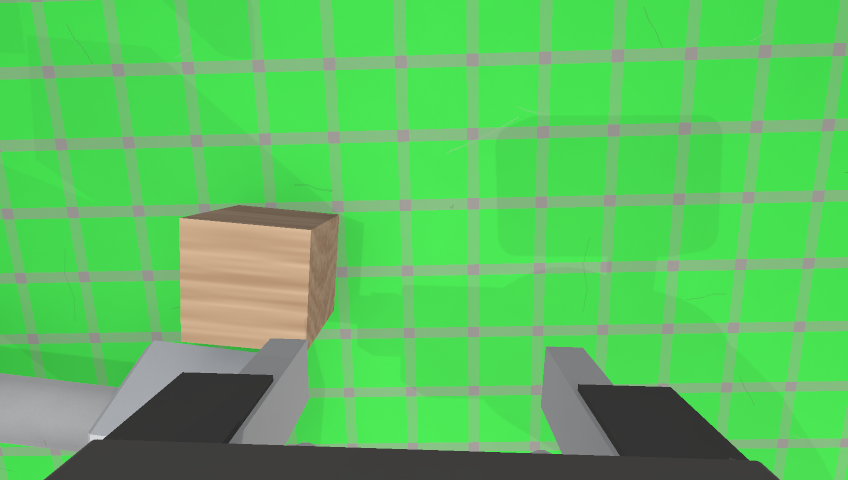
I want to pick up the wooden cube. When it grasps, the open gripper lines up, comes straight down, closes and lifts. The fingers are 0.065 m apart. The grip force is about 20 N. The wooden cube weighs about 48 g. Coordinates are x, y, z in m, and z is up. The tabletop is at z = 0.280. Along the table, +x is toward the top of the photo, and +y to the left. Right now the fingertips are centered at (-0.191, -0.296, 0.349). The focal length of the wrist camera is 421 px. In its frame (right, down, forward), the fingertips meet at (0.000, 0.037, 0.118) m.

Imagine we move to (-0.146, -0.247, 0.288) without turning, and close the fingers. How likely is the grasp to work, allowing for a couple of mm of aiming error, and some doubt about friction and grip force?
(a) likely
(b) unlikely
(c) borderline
b

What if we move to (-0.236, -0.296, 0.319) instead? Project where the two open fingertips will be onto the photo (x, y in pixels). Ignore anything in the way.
(337, 441) and (513, 446)

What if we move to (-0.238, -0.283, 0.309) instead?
(310, 428) and (475, 433)
